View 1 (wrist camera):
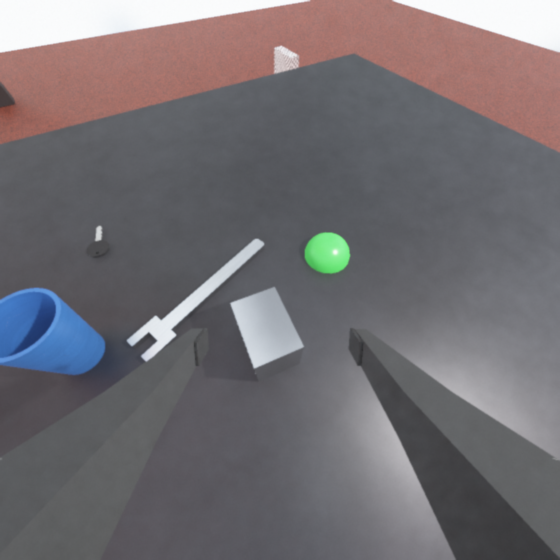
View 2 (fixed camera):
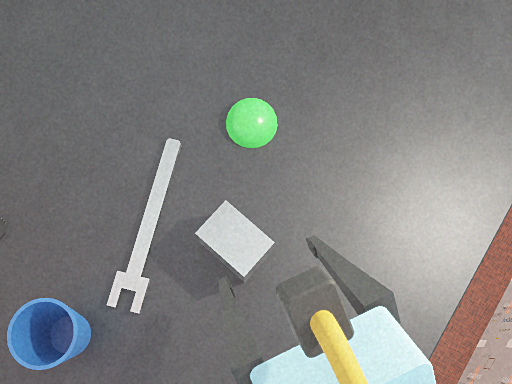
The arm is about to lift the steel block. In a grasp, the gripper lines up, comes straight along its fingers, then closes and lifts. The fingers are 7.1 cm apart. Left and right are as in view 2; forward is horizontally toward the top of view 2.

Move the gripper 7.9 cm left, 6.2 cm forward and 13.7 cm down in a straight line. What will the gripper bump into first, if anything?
The steel block
